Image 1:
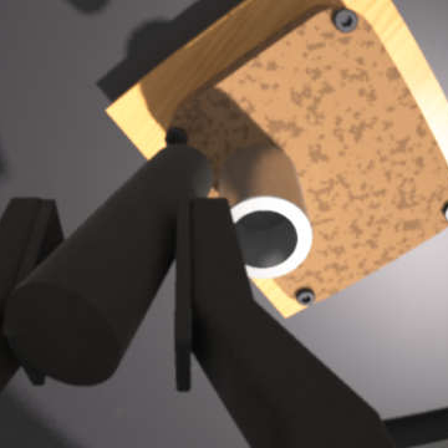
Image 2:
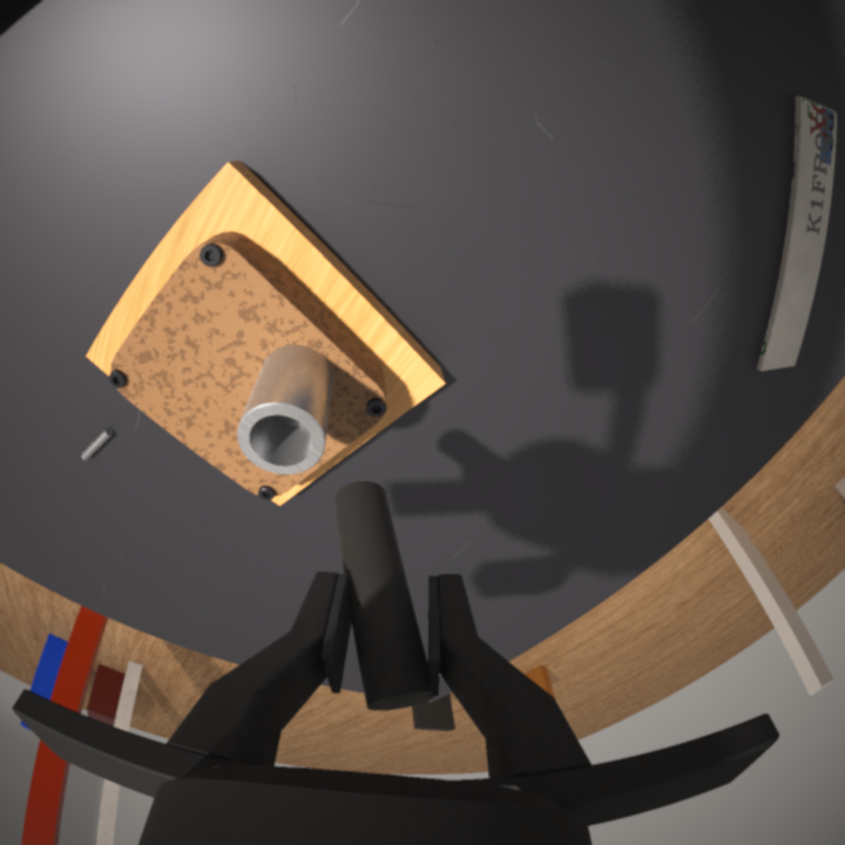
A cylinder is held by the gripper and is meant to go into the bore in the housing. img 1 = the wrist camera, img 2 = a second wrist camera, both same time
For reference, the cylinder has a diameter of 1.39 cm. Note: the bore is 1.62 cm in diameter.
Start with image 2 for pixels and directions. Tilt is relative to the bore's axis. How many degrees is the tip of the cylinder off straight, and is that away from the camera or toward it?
4°, toward the camera

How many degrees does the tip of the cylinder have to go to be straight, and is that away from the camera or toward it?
4°, away from the camera

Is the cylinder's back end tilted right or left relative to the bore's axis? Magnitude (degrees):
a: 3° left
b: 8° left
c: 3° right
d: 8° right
d

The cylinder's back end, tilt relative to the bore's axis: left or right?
right

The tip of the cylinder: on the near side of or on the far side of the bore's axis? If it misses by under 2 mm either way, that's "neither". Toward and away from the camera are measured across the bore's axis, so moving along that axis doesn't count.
far side

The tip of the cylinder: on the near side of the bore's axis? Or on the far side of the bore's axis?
far side
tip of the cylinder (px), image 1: (180, 176)
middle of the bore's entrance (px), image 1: (263, 240)
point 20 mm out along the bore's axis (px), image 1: (267, 295)
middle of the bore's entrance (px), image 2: (280, 441)
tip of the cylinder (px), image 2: (360, 498)
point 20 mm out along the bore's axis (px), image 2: (267, 499)
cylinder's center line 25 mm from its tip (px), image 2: (375, 581)
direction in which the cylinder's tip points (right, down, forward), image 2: [-0.23, -0.65, 0.73]
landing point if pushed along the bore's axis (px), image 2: (360, 487)
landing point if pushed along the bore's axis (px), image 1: (182, 168)
